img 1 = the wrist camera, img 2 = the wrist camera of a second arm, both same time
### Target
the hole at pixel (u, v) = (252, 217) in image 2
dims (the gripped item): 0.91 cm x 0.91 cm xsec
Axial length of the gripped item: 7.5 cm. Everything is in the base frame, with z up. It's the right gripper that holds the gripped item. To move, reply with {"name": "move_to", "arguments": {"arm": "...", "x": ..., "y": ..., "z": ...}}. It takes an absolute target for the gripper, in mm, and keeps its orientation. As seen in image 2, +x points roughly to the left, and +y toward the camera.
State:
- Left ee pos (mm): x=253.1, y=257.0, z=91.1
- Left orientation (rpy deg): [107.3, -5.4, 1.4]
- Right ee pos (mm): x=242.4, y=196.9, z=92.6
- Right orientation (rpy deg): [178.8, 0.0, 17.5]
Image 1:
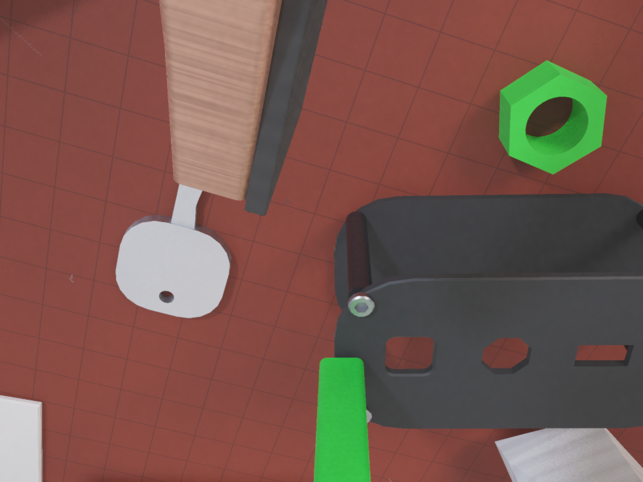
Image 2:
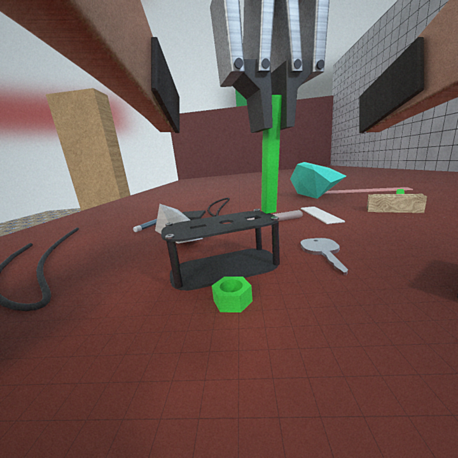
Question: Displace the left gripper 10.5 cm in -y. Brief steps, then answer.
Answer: Now at x=253.1, y=257.0, z=91.1
Move by x=0.0, y=-105.0, z=0.0
x: 253.1 + 0.0 = 253.1
y: 257.0 - 105.0 = 152.0
z: 91.1 + 0.0 = 91.1
Answer: {"name": "move_to", "arguments": {"arm": "left", "x": 253.1, "y": 152.0, "z": 91.1}}

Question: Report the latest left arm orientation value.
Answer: [107.3, -5.4, 1.4]
